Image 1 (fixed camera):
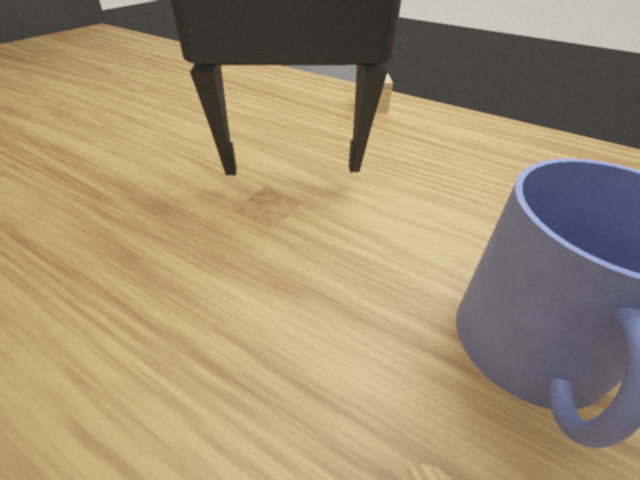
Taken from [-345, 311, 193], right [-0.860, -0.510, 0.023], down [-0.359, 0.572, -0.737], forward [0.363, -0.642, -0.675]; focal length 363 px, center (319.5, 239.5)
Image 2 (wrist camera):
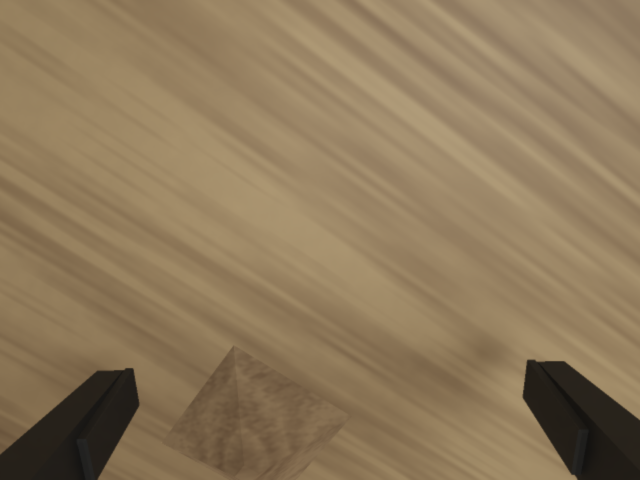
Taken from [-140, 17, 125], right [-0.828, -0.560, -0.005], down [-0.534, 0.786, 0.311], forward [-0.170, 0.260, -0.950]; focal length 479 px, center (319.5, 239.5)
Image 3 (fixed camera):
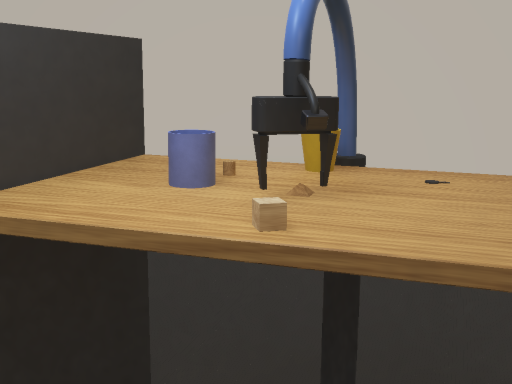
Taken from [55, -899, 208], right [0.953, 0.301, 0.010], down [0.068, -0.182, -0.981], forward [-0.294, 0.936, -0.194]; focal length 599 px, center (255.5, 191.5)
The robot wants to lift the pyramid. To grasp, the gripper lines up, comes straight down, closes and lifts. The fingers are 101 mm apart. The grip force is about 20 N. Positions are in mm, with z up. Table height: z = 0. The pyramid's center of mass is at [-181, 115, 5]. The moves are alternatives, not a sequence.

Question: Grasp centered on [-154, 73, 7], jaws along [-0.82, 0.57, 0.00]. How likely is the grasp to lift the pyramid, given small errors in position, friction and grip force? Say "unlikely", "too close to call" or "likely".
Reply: unlikely

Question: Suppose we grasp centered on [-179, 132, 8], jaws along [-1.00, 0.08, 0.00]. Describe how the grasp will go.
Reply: It slips out of the fingers as they lift.
